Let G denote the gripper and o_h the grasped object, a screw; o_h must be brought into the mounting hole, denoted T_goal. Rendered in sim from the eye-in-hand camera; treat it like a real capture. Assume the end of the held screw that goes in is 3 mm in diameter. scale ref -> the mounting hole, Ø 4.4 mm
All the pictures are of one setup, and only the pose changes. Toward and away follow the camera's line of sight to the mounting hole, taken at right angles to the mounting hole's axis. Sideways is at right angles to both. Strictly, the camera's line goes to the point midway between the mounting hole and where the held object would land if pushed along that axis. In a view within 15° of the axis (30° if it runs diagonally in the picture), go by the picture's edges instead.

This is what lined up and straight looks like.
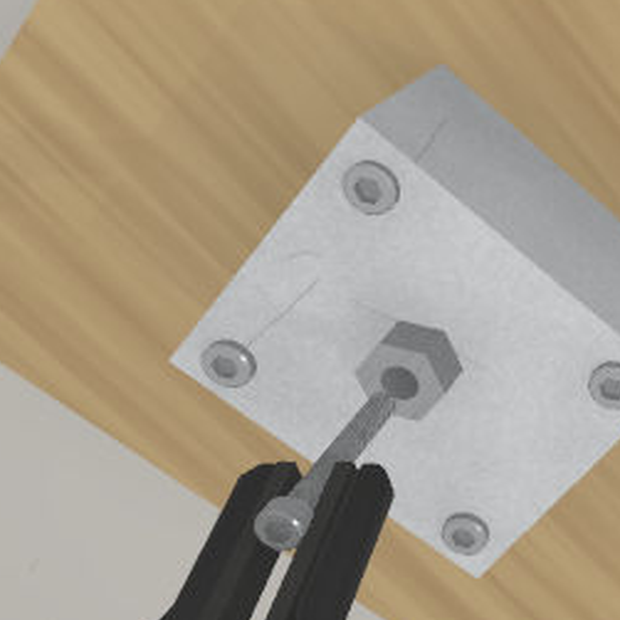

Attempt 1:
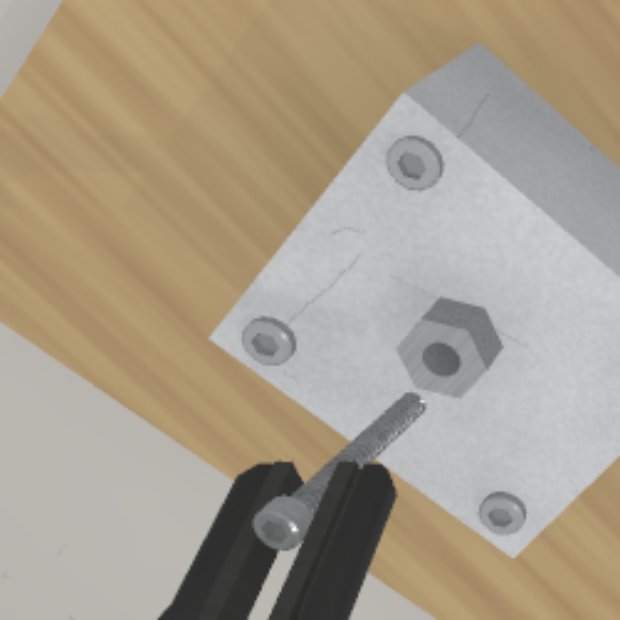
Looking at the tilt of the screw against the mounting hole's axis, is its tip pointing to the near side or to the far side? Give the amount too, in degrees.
6 deg to the near side
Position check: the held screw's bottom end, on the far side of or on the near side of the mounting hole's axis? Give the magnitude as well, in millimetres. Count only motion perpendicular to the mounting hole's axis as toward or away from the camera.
3 mm to the far side
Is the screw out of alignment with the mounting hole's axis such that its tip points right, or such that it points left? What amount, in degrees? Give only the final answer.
6 deg right
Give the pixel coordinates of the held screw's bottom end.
x=414, y=402

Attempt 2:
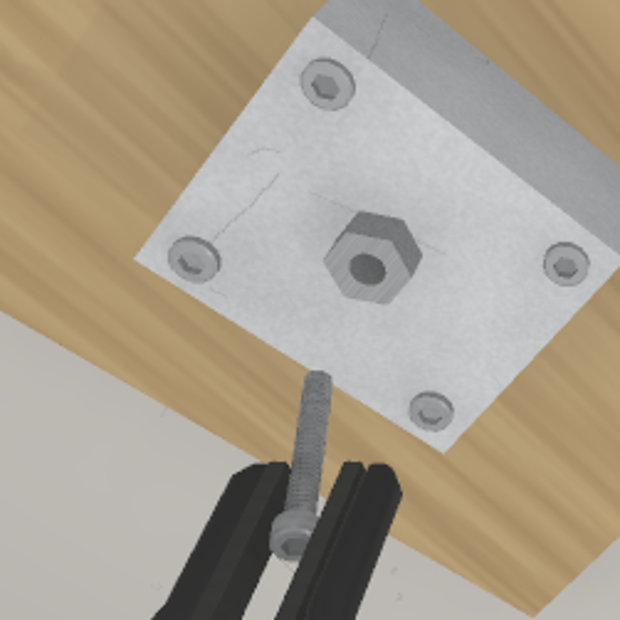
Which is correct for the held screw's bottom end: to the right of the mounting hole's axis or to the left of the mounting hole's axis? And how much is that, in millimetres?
1 mm right
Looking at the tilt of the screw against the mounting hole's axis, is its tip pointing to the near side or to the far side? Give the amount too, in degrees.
0 deg
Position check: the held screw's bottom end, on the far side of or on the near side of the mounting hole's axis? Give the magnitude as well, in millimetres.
2 mm to the far side
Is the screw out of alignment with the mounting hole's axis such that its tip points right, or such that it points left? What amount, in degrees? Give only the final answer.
11 deg left
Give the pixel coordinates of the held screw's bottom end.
x=318, y=379

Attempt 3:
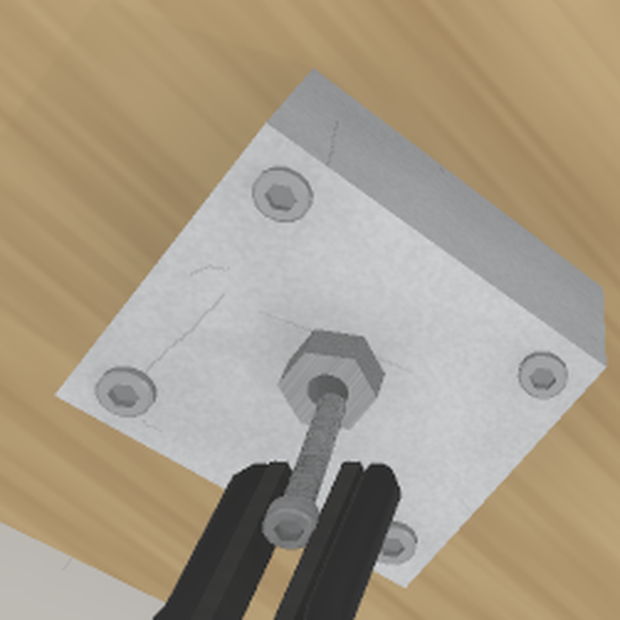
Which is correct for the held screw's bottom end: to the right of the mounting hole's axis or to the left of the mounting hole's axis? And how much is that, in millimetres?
1 mm right
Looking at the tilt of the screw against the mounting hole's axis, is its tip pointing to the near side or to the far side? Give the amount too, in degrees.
1 deg to the far side
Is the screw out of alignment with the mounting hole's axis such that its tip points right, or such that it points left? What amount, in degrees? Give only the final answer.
1 deg left
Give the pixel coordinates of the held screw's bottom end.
x=332, y=404

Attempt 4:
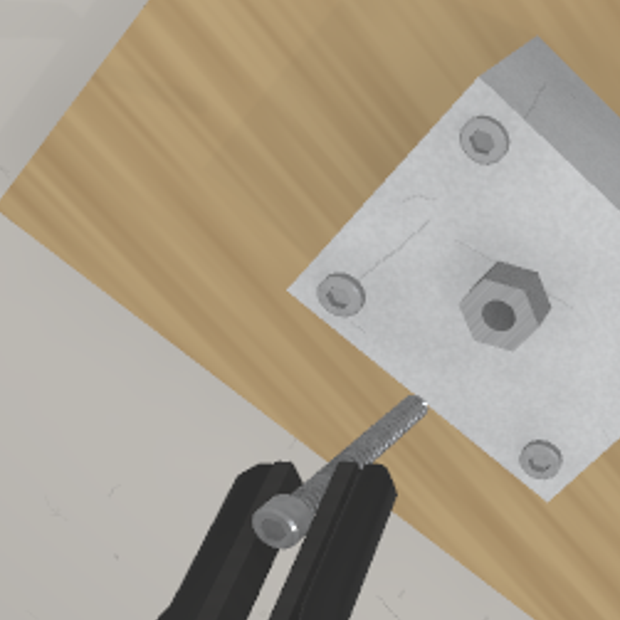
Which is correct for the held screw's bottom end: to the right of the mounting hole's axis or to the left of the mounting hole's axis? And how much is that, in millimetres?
2 mm left
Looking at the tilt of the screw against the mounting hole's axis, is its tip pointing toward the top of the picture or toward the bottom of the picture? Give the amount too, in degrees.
0 deg
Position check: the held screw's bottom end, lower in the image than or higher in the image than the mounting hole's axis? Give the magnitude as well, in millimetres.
0 mm
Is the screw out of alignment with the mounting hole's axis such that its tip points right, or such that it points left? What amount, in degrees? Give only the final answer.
9 deg right
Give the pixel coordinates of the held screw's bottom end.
x=416, y=405

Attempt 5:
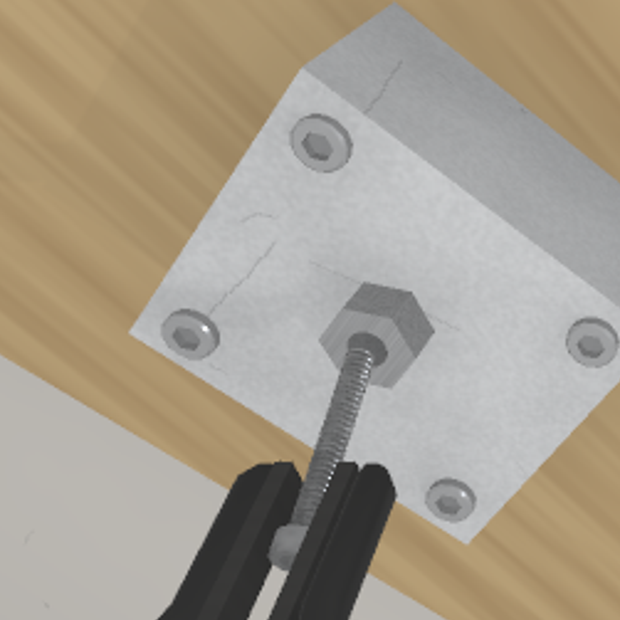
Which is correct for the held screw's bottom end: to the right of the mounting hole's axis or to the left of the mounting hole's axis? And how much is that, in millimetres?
0 mm
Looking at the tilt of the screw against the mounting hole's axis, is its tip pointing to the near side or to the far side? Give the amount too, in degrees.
13 deg to the near side
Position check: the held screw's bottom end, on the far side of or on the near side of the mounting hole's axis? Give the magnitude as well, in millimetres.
0 mm
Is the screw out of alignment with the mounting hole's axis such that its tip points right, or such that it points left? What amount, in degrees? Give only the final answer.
14 deg left
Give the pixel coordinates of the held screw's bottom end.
x=361, y=355

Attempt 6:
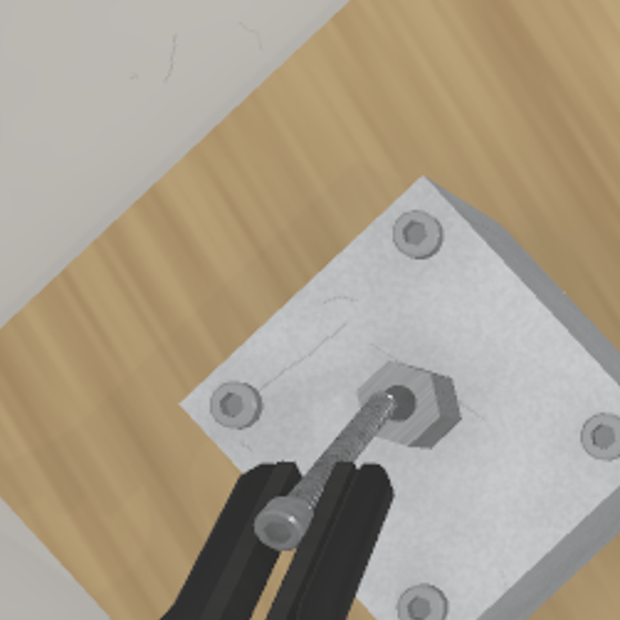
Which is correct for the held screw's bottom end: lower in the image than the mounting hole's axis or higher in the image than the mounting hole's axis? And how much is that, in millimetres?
0 mm
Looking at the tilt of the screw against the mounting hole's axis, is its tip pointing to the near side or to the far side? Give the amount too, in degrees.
7 deg to the far side
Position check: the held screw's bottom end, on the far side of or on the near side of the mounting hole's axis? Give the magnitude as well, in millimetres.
2 mm to the near side
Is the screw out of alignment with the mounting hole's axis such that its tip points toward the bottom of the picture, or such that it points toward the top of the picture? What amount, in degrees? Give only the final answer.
31 deg up
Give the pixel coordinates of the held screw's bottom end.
x=384, y=402

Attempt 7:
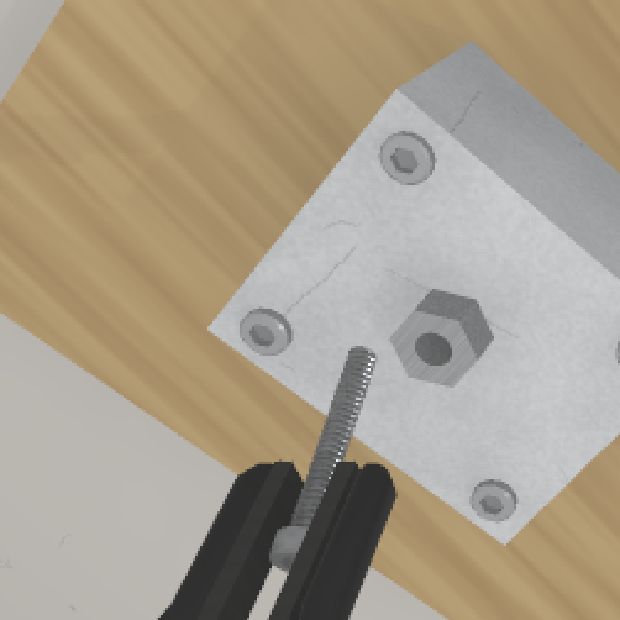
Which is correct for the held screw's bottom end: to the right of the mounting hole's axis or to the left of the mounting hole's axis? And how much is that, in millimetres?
5 mm left
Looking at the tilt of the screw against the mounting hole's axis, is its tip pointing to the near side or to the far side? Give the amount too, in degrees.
17 deg to the near side
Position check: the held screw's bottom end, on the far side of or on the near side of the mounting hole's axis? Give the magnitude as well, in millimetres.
1 mm to the near side
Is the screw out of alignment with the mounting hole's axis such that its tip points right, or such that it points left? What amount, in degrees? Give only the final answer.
17 deg left
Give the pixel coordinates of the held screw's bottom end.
x=363, y=354
